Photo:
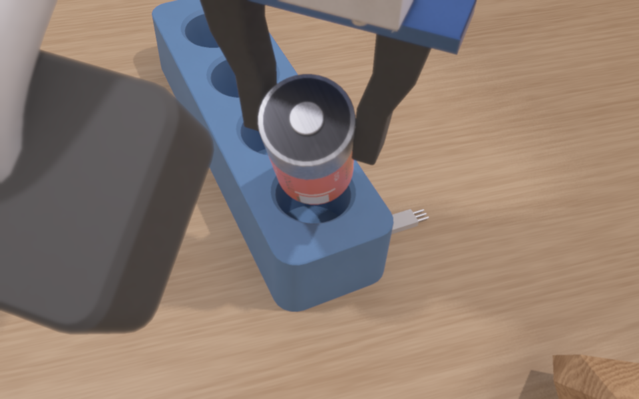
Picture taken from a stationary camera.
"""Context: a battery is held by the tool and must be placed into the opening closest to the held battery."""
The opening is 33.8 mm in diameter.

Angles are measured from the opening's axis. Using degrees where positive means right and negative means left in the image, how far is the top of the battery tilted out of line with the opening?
-3°
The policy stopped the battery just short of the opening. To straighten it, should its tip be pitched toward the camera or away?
Its tip should be pitched toward the camera.
